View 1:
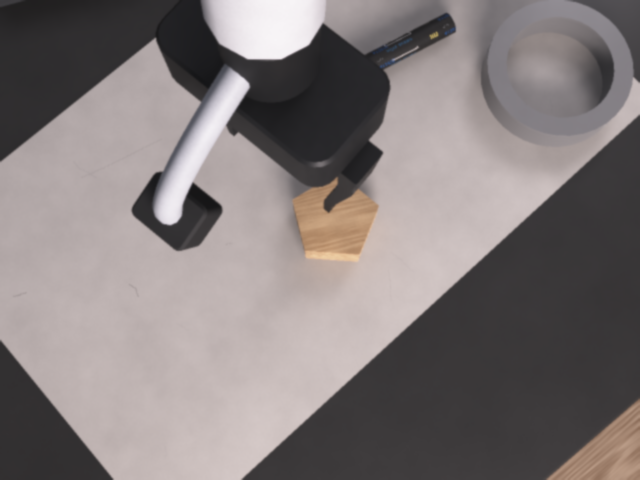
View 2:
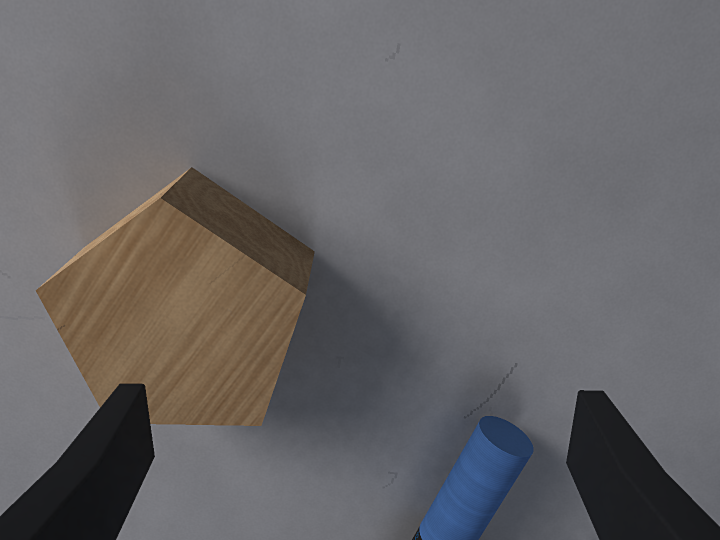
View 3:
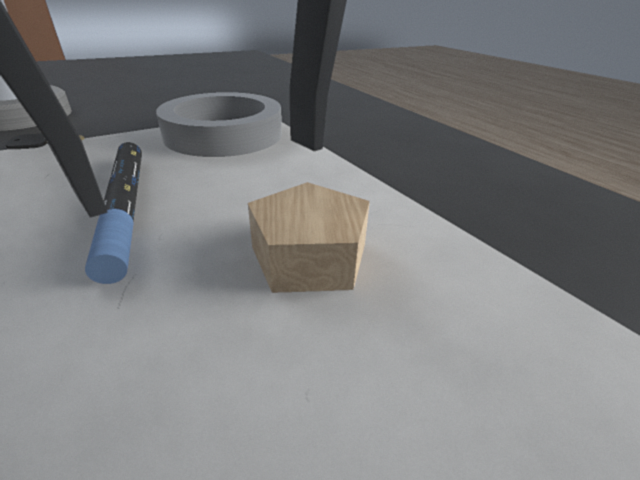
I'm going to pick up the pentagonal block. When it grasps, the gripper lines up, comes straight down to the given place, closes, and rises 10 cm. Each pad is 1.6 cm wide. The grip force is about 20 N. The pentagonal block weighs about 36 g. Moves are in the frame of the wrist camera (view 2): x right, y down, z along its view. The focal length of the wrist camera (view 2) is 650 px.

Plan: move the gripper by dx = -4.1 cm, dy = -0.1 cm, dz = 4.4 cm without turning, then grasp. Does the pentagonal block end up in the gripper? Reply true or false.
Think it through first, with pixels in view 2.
Open fingertips: [42, 376] and [347, 380]
Their height above the table: 1.8 cm
Way in: clear.
The fingers overlap it by 0.8 cm from their tips.
Width at the pads: 4.5 cm
Once gripped, the pads press on it about 20° from head-on.
Weight: about 36 g
Center of mass: [189, 305], 1.9 cm horizontally from the middle of where it's gripped
The pads can hold that.
Answer: true

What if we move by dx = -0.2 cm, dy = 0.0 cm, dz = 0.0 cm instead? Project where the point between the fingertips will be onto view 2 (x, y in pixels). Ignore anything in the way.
[349, 425]

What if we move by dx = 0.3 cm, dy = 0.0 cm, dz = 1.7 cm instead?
[373, 405]

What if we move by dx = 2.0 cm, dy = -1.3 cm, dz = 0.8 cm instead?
[463, 345]
